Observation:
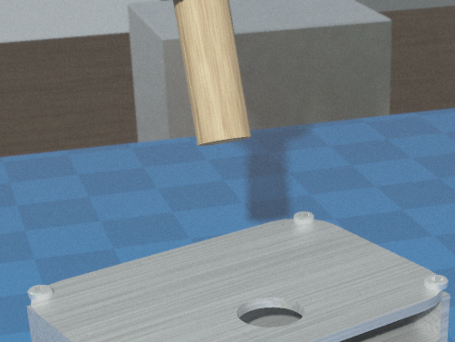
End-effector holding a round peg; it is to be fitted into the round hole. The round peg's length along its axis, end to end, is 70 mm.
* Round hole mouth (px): x=270, y=311
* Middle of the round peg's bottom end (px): x=224, y=141
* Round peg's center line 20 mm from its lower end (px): x=211, y=61
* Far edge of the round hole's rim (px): x=269, y=297
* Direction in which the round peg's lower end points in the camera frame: [0.16, 0.98, 0.12]
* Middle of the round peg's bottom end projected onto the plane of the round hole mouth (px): x=231, y=296
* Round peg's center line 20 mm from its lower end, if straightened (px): x=221, y=62

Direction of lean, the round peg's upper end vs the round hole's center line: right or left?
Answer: Left

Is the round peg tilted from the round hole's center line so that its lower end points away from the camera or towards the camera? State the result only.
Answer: Towards

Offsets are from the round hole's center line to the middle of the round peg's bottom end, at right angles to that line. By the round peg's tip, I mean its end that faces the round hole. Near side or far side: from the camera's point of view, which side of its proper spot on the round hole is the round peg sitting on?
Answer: Far side
